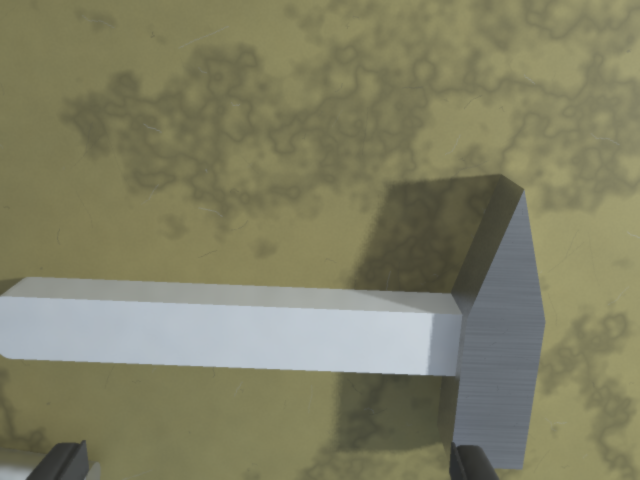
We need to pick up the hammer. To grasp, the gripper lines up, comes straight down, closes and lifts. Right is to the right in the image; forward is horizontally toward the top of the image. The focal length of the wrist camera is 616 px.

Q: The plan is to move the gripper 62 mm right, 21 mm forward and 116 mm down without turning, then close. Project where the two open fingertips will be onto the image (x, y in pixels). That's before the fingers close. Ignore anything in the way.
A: (371, 206) and (563, 207)

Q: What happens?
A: It swings in the fingers, since they grip too far from its center of mass.
